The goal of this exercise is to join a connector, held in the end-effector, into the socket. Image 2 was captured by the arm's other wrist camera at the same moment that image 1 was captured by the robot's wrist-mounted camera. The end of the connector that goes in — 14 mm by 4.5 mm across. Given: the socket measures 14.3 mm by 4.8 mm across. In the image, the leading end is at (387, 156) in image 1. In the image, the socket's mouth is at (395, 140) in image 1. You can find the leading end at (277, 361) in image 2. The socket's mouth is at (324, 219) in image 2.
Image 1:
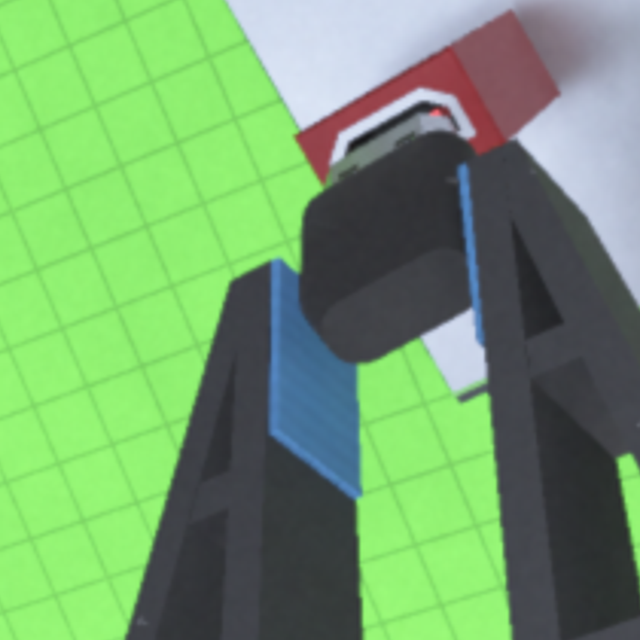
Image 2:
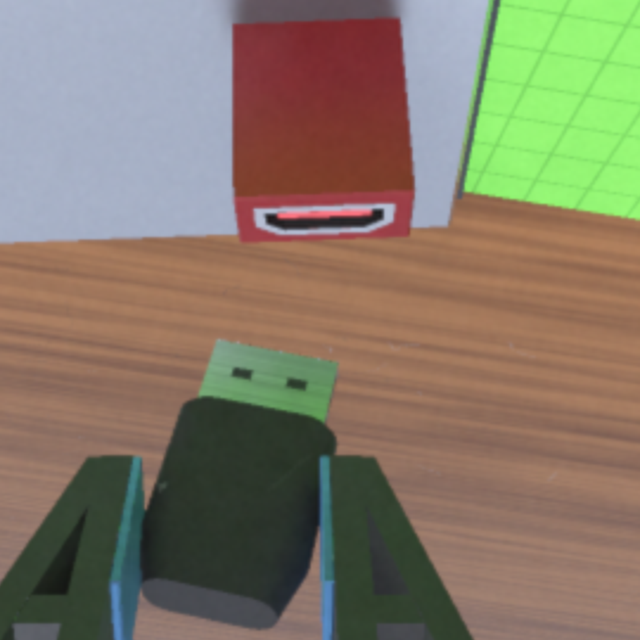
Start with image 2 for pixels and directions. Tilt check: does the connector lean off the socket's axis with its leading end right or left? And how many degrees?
13° right

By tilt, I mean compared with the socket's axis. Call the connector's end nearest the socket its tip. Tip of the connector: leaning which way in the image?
Right

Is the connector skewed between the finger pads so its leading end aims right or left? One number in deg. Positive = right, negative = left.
+12

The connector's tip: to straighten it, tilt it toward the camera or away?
Toward, by 18°.

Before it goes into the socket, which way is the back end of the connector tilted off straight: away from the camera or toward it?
The back end is tilted 18° toward the camera.

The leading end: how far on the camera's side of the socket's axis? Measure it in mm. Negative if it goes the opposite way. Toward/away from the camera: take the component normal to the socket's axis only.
+0.1

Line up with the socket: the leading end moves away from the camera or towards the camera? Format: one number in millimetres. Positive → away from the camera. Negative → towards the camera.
+0.1

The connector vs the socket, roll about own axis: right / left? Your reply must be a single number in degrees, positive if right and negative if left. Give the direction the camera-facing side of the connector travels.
+2

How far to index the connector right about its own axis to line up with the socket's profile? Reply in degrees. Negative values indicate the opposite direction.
-2
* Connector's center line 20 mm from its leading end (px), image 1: (396, 248)
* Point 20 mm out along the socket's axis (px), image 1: (328, 187)
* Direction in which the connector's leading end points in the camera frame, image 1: [0.01, -0.36, 0.93]
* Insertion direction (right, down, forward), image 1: [0.37, -0.22, 0.90]
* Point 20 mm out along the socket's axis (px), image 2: (331, 377)
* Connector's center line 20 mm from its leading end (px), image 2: (234, 512)
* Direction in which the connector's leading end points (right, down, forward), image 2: [0.21, -0.67, 0.71]
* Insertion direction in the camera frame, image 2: [-0.03, -0.88, 0.48]
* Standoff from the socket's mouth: 18.0 mm
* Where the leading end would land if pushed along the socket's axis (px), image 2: (274, 220)
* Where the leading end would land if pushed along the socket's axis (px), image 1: (443, 115)
